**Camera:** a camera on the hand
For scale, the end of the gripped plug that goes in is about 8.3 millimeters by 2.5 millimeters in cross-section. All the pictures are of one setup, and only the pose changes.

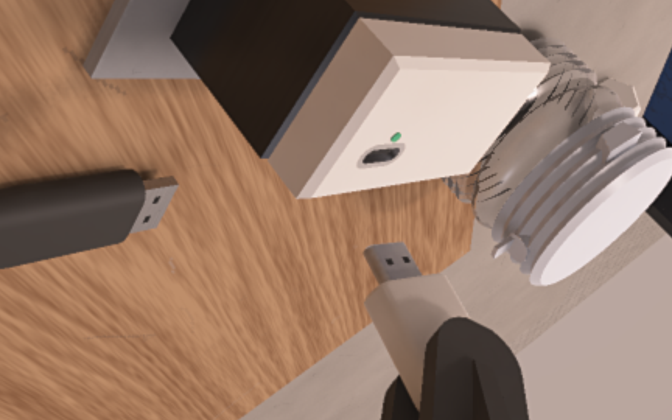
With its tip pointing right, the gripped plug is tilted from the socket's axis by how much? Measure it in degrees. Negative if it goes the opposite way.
+9
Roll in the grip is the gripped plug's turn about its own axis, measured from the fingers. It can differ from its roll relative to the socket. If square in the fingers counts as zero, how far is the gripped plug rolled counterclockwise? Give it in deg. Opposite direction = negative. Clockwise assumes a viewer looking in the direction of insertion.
0
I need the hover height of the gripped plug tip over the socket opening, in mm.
15.7 mm

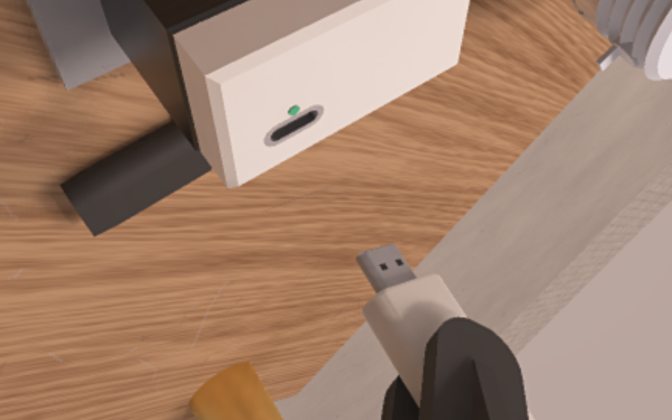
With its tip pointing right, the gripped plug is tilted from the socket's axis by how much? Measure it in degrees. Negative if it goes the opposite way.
+6
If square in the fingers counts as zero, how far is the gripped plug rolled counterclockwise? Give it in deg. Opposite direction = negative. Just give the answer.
0
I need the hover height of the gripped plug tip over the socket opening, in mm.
25.7 mm

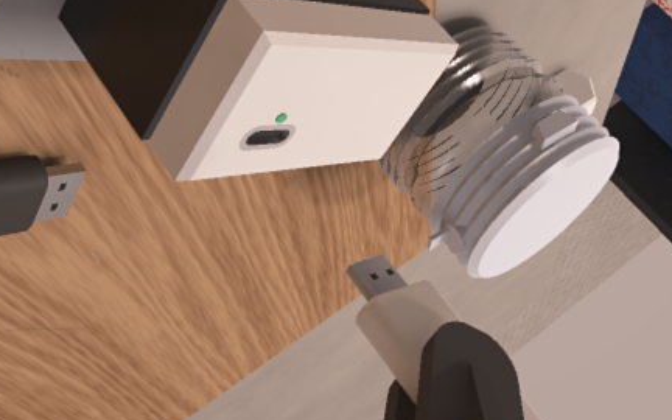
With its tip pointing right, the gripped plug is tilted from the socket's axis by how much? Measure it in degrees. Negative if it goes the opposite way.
0
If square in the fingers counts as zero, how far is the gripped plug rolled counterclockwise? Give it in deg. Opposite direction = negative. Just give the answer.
0
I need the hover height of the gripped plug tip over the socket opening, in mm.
27.3 mm

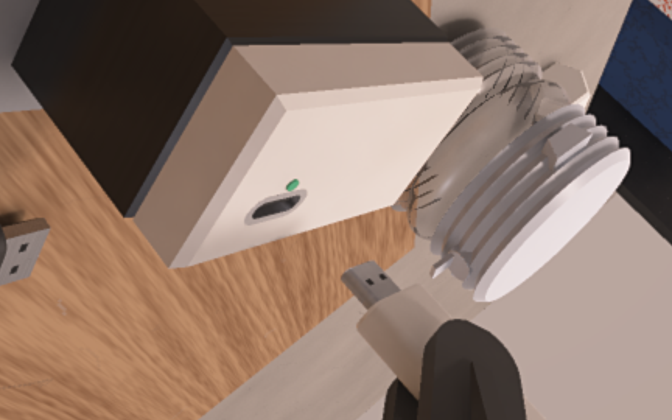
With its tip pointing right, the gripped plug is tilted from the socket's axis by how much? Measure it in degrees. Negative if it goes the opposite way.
-2
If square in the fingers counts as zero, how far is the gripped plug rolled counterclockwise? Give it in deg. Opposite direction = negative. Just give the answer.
-6
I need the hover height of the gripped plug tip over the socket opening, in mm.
10.6 mm

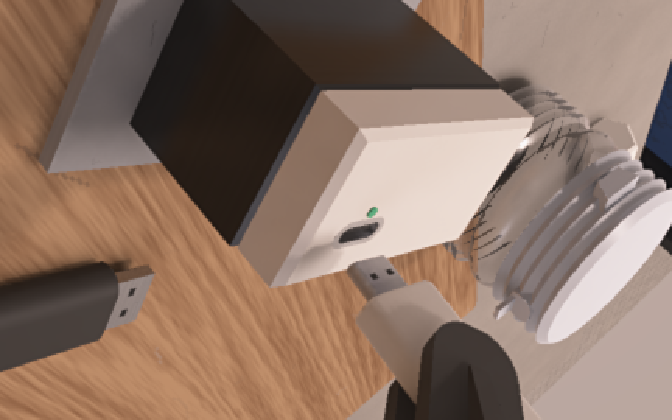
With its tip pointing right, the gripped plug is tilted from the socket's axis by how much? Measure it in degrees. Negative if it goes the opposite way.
+4
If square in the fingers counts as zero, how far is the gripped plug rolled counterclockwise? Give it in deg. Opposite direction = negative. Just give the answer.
0
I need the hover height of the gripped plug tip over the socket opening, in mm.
6.1 mm

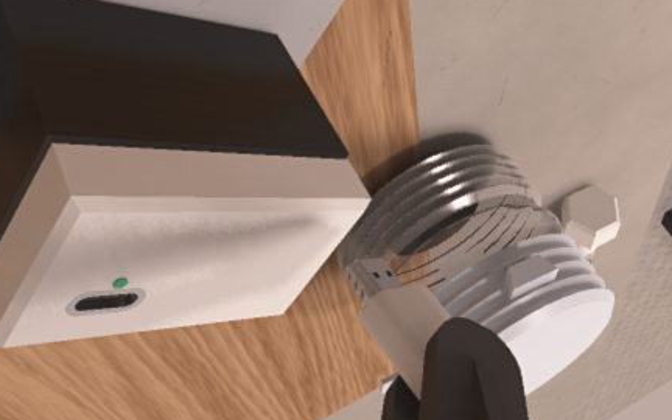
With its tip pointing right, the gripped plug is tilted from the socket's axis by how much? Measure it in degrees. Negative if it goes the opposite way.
-8
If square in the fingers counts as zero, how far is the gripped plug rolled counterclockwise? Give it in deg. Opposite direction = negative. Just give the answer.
-11
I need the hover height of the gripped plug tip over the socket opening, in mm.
10.7 mm

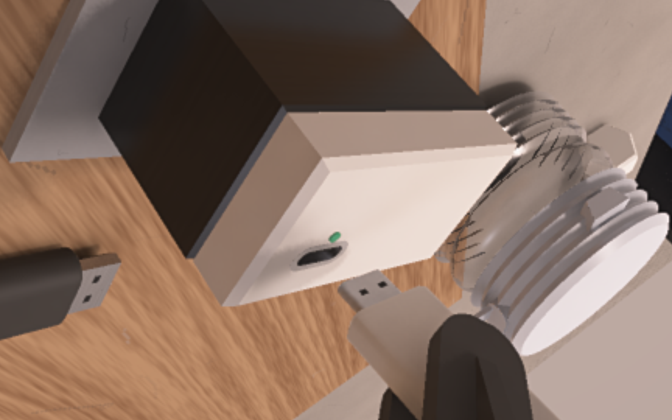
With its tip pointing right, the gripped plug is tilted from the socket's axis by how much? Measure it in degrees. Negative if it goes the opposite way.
-6
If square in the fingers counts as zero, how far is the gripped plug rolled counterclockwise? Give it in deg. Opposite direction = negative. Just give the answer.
+13
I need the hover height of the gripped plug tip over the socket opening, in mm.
5.8 mm

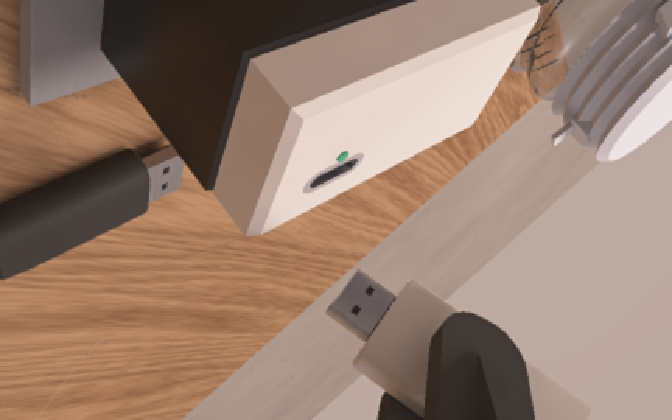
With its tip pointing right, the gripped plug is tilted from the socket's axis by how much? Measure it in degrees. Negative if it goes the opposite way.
-15
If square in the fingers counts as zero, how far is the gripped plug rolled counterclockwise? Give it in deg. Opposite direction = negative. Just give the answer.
+25
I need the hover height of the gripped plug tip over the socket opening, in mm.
14.3 mm
